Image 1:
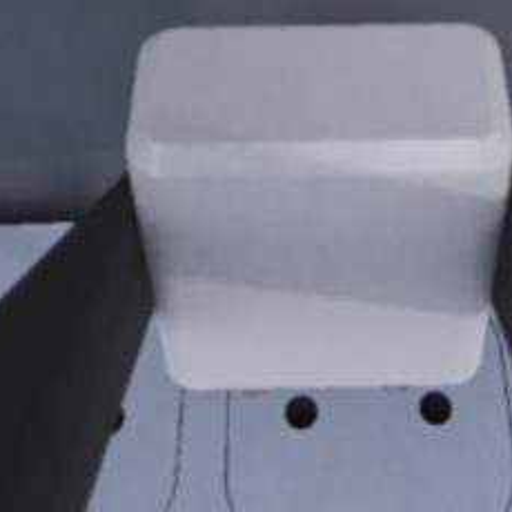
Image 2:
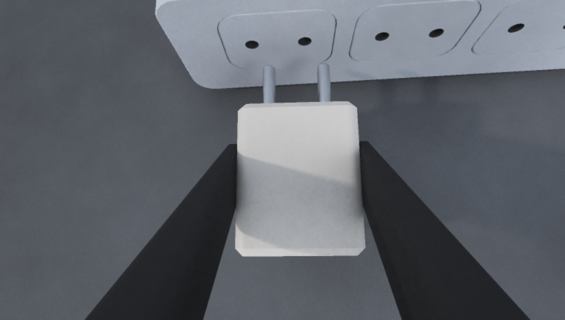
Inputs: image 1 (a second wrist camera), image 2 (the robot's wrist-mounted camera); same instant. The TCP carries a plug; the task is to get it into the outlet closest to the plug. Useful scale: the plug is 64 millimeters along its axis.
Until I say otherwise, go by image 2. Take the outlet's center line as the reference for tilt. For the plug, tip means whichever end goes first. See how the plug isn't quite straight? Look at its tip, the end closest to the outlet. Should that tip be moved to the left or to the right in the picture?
Left

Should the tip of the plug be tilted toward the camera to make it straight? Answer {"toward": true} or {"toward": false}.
{"toward": false}

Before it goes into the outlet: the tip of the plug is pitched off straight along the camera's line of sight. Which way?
Toward the lens

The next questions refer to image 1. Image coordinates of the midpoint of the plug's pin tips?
(324, 382)

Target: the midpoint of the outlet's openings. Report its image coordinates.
(368, 410)

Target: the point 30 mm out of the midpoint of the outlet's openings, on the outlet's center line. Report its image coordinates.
(365, 314)

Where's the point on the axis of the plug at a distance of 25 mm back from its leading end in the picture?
(322, 284)

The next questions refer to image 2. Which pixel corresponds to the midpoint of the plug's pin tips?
(296, 66)

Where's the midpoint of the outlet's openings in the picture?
(278, 43)

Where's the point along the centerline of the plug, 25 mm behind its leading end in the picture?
(297, 135)

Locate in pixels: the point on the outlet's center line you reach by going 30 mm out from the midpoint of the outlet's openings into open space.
(281, 120)

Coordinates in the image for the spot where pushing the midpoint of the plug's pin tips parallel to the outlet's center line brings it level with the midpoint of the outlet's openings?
(294, 42)

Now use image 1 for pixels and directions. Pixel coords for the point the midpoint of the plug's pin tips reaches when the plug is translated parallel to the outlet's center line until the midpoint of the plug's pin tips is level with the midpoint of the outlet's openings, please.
(326, 411)
